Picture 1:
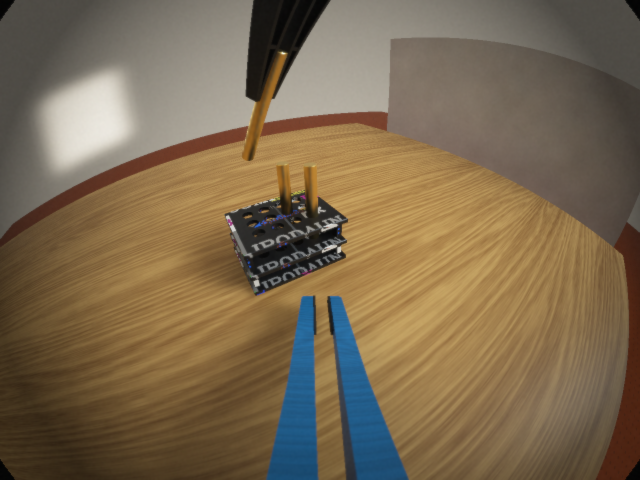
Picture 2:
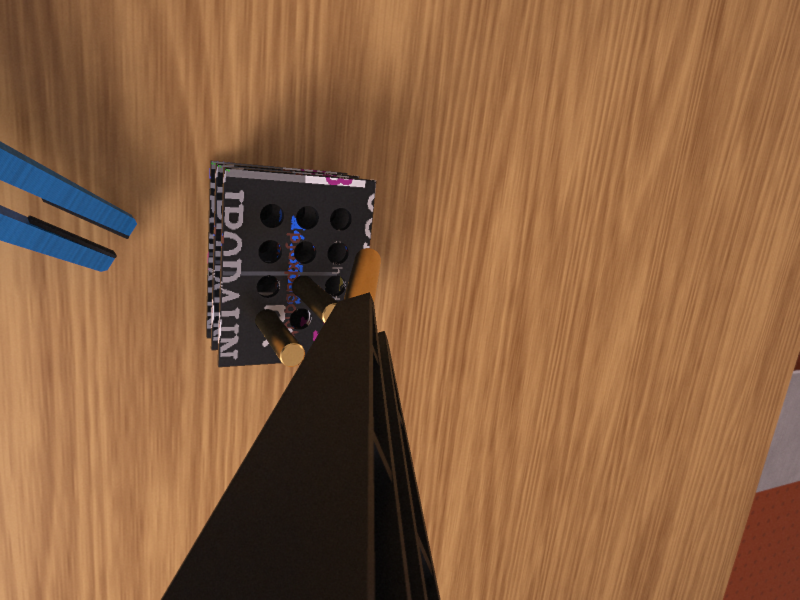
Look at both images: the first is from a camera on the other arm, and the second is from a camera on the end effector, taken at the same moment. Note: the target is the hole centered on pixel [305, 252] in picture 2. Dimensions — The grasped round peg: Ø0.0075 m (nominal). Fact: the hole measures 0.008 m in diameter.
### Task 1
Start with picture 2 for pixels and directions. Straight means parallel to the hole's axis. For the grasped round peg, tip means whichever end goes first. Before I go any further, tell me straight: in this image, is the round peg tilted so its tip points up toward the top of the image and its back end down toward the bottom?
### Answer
Yes
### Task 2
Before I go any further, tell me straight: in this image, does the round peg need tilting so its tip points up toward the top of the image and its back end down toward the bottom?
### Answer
No
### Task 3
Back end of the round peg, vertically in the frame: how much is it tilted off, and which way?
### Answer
8.9°, down
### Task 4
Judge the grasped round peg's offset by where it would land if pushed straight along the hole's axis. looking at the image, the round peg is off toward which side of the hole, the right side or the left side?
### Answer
the right side
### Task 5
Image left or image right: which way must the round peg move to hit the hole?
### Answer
Image left
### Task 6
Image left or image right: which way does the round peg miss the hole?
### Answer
Image right
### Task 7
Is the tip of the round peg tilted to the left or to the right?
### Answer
The tip is tilted to the right.
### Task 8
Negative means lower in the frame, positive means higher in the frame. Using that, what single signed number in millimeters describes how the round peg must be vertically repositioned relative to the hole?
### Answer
-6 mm
